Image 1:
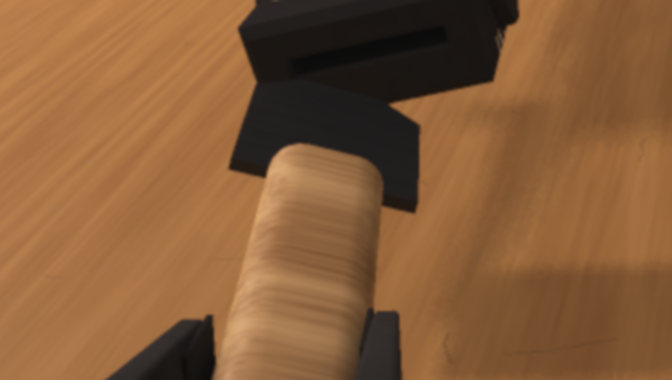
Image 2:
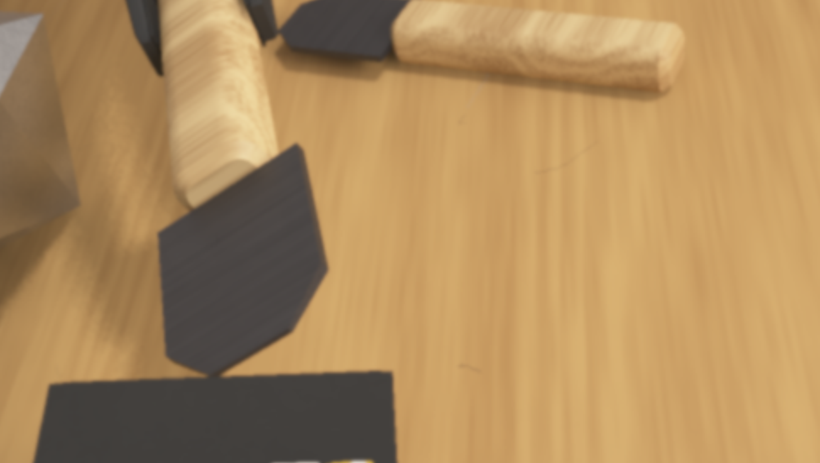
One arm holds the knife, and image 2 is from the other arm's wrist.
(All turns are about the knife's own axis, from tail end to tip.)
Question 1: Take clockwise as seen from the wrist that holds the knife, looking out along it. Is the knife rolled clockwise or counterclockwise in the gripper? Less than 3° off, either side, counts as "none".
Clockwise
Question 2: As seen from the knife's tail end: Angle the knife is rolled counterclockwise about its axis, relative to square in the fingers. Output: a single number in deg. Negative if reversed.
-18
